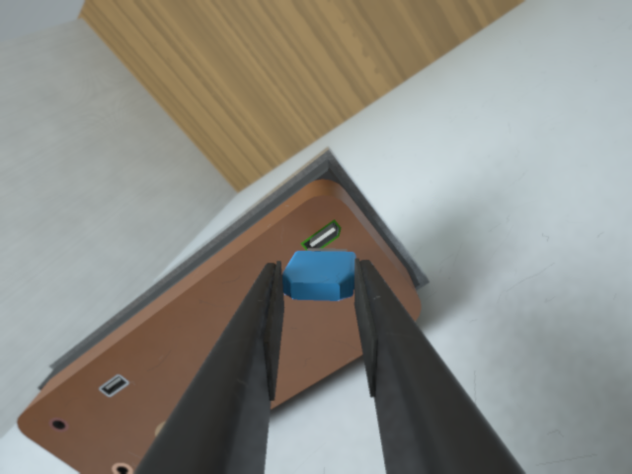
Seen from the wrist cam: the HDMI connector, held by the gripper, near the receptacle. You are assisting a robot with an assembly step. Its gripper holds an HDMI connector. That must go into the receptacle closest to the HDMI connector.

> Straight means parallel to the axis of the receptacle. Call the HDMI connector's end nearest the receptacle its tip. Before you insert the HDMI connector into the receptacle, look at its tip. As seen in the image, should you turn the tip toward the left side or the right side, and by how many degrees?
The left side, 6 degrees

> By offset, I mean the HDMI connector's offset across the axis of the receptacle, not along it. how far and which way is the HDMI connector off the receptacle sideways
2 mm right

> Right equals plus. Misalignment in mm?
2 mm

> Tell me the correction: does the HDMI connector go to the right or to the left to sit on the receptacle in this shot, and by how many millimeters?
To the left, 2 millimeters

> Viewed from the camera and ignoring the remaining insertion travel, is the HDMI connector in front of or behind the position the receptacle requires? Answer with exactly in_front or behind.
behind

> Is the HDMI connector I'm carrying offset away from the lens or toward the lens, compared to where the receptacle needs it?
It's offset away from the lens.

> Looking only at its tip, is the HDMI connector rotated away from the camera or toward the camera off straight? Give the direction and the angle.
Away from the camera, 9°

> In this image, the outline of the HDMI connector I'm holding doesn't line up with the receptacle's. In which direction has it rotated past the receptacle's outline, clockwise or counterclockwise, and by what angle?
Clockwise, 36°.

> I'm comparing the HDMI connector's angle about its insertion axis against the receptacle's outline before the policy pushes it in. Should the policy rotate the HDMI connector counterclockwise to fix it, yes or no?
Yes.
